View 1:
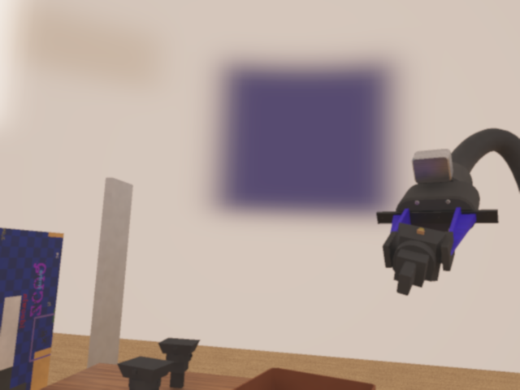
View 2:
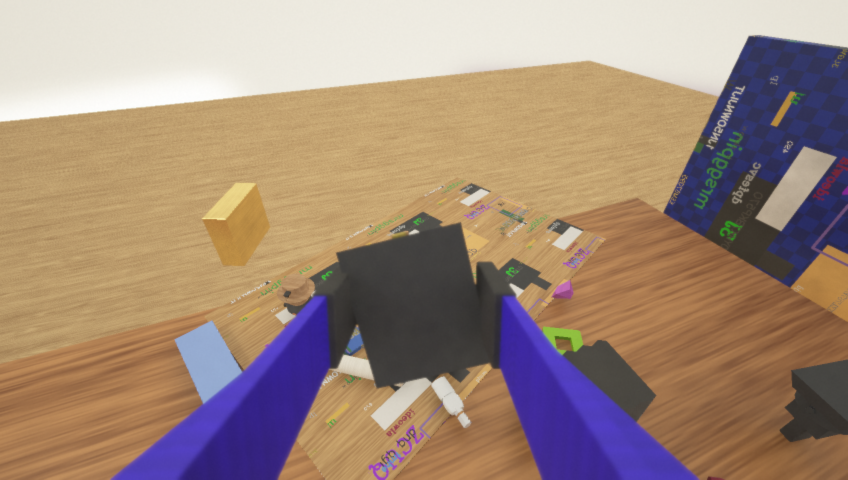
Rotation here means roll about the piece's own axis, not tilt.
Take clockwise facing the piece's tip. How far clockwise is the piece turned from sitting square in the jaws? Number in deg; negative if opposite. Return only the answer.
14
